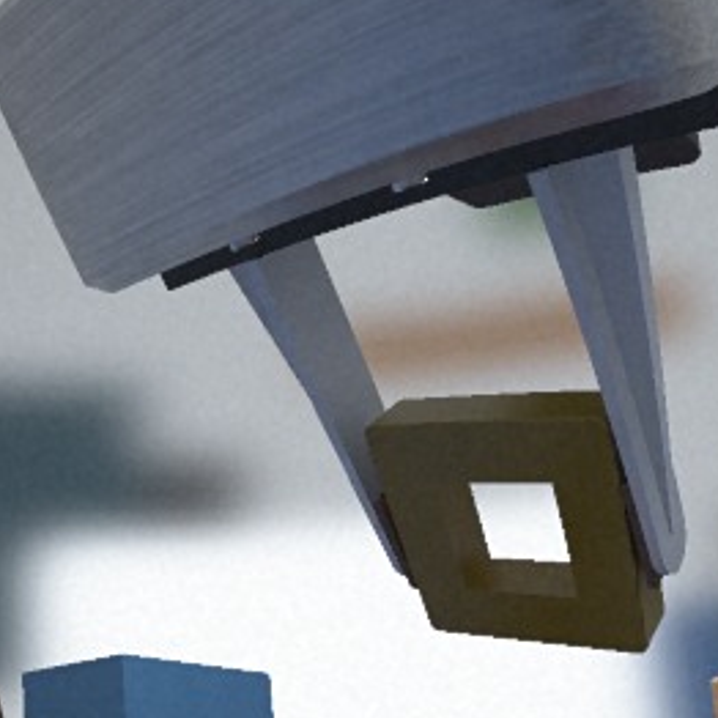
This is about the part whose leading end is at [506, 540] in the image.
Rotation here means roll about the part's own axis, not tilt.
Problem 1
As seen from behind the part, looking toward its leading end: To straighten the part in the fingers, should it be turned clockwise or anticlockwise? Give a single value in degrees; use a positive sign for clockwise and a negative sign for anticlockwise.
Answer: 4.7

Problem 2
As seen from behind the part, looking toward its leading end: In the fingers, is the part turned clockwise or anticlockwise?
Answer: anticlockwise
